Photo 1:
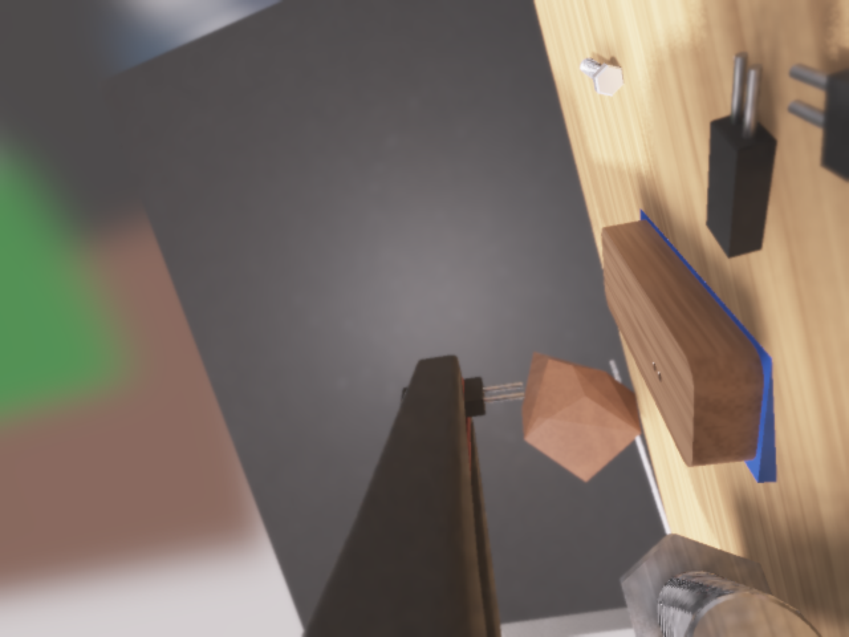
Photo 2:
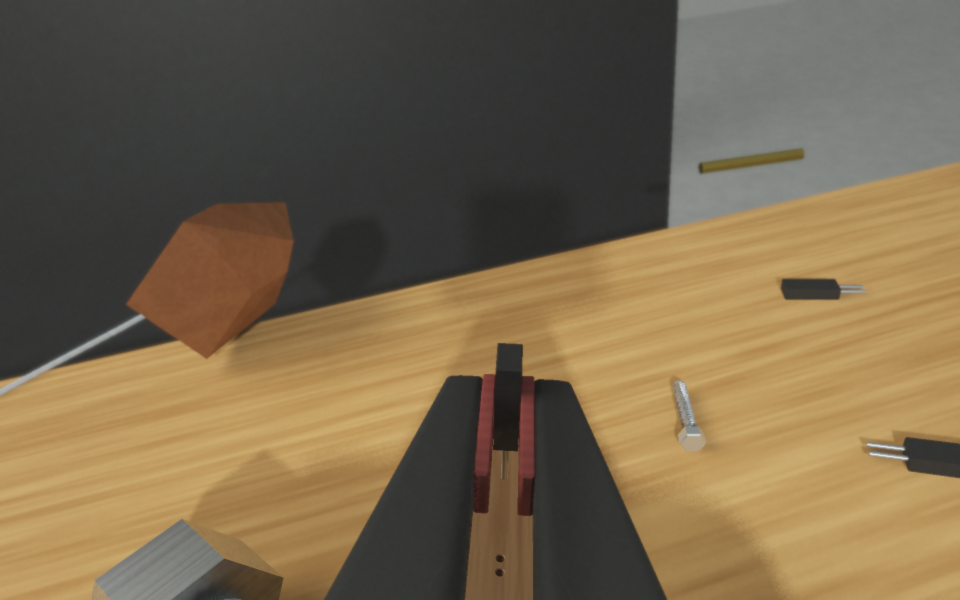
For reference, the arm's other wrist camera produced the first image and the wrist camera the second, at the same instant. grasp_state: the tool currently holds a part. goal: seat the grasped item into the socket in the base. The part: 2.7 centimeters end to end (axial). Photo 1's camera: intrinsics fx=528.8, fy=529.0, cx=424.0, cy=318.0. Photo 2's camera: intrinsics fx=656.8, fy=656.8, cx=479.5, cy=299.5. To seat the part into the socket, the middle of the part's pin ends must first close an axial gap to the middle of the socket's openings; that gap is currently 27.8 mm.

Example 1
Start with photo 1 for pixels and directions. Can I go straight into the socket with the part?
Yes. It's lined up and straight, so slide it straight in.
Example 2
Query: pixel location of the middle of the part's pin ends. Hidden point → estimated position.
x=523, y=389
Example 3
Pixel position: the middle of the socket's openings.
x=657, y=371
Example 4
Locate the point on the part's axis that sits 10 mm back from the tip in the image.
x=477, y=396
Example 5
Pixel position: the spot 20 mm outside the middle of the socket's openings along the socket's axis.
x=559, y=385
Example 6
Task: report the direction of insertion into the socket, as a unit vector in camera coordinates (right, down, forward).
[0.97, -0.16, -0.17]
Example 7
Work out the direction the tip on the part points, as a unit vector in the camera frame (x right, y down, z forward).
[0.97, -0.16, -0.17]
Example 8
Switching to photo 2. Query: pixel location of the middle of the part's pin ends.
x=504, y=470
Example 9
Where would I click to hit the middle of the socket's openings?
x=500, y=565
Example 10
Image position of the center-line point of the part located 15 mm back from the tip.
x=507, y=410
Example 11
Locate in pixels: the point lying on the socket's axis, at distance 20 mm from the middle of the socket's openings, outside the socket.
x=502, y=499
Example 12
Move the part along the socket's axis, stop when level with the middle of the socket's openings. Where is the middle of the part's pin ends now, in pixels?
x=500, y=564
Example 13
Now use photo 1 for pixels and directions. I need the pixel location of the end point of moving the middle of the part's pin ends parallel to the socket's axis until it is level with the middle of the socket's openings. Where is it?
x=656, y=371
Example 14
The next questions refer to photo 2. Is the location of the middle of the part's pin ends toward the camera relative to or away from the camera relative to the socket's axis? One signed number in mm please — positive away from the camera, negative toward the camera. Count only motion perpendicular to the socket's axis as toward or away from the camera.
+0.1
